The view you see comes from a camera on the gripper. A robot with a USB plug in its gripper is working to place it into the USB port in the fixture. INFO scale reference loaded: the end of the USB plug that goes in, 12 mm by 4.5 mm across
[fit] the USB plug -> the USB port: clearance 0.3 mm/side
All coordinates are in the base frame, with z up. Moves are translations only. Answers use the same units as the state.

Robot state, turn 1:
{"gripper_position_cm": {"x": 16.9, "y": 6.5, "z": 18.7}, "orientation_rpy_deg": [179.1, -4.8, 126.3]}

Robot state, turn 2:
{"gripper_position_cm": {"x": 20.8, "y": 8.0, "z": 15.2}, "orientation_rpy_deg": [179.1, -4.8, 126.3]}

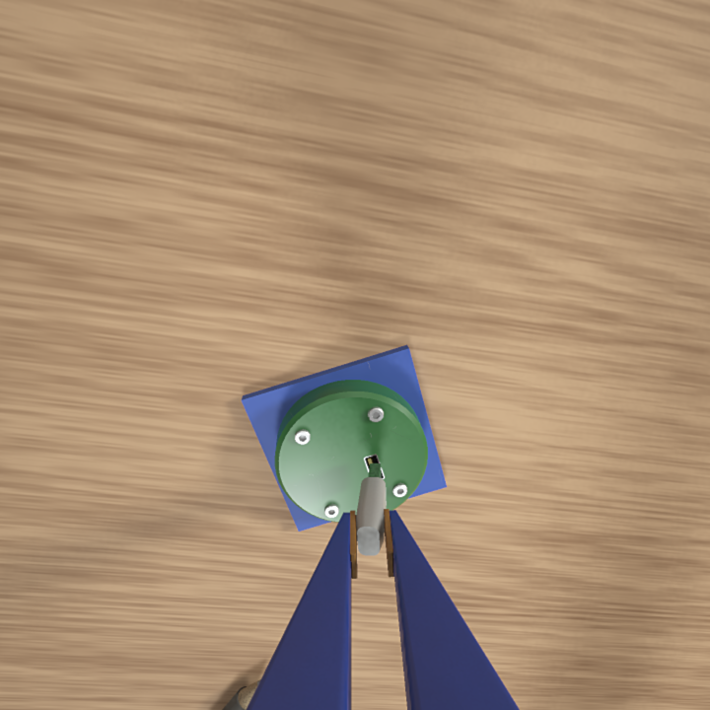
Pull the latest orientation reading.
[179.1, -4.8, 126.3]
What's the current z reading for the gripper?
15.2 cm
